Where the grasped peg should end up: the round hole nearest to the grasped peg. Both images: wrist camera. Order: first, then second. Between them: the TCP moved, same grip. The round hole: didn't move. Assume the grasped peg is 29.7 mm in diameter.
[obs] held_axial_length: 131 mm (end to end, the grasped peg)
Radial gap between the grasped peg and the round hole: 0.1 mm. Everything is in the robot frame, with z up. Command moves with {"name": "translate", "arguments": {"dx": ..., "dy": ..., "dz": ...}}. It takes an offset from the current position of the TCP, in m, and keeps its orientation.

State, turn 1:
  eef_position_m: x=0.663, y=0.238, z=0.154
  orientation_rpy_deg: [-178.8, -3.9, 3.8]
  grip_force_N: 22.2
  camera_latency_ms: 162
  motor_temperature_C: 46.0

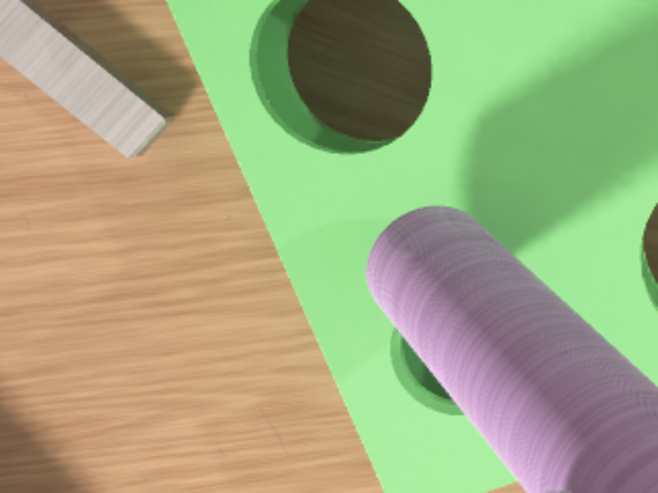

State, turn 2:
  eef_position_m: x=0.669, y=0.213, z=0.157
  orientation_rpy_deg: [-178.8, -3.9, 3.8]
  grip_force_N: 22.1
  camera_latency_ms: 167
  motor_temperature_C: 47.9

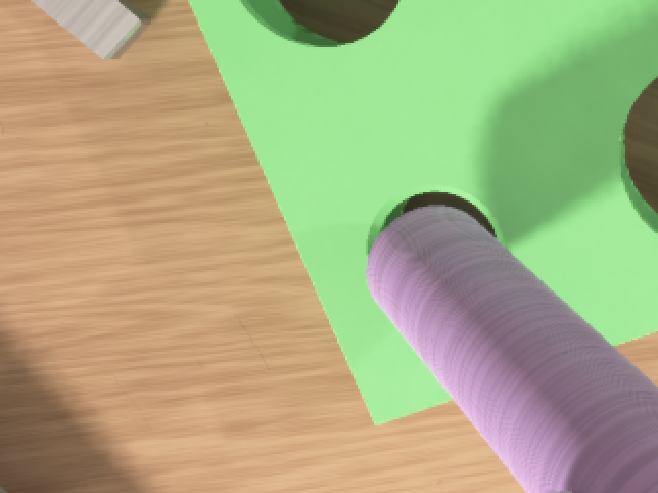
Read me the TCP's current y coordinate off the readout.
0.213 m

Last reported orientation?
[-178.8, -3.9, 3.8]

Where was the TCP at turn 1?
x=0.663, y=0.238, z=0.154
